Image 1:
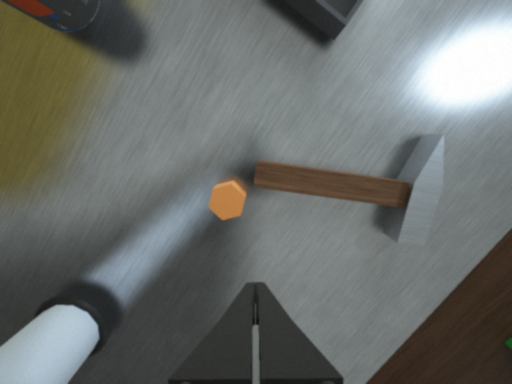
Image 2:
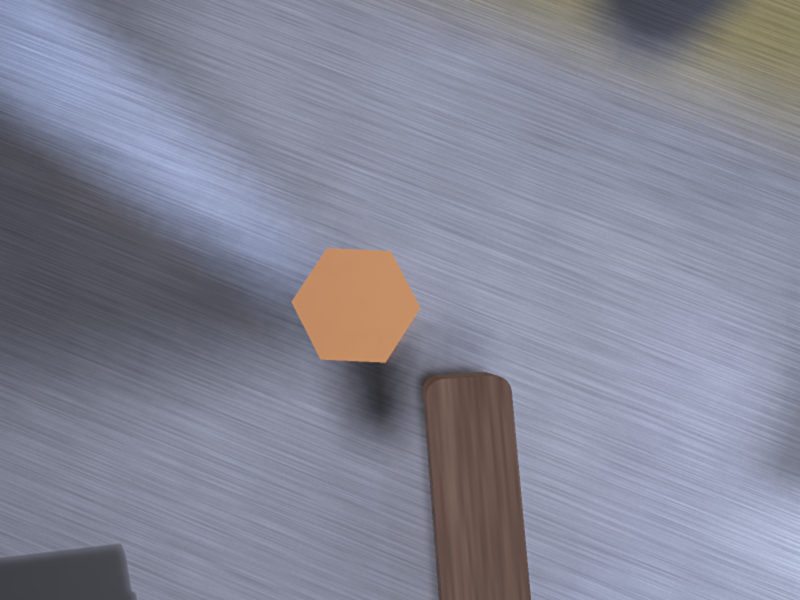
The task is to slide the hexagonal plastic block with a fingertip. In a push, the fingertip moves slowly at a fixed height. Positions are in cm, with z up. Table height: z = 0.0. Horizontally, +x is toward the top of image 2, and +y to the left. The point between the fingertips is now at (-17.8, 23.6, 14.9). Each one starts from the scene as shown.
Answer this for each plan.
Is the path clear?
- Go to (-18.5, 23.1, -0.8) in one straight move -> No
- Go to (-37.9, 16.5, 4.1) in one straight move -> Yes
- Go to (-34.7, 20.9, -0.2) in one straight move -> No
